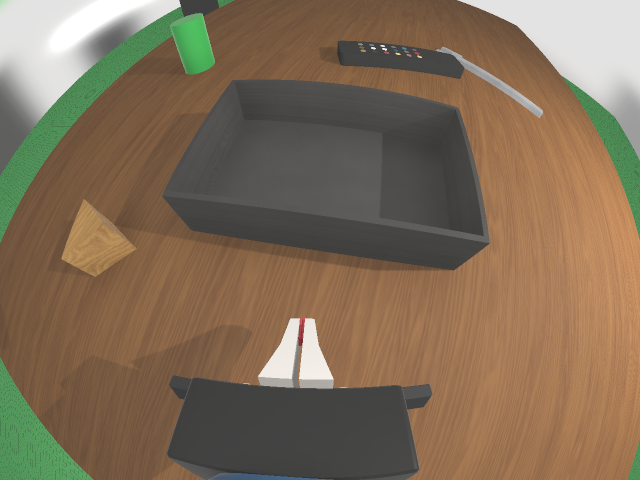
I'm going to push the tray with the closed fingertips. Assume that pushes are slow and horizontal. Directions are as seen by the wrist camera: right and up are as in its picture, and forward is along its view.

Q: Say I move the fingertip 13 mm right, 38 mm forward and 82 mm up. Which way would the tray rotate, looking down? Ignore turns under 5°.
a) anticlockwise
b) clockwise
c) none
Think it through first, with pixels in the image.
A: The push goes from [302, 321] to [326, 180].
In the image, it goes mostly up.
The center of mass is at [332, 164]. Projected to the push's height, it's at [333, 152].
The push's line passes through the center of mass.
Pushing up, through the center of mass, slides it with almost no turn.
Answer: c
